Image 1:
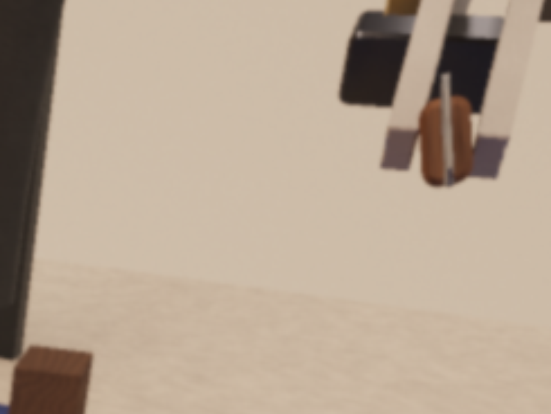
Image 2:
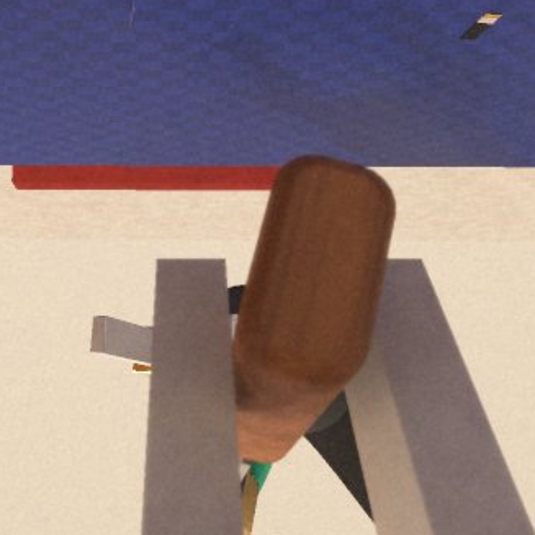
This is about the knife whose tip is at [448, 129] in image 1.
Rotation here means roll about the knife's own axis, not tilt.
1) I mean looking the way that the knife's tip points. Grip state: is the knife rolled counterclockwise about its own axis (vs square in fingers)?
No
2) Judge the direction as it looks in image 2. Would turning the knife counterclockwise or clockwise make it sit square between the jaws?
Counterclockwise
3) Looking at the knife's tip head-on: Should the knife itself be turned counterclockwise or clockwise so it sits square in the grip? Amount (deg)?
16 deg clockwise
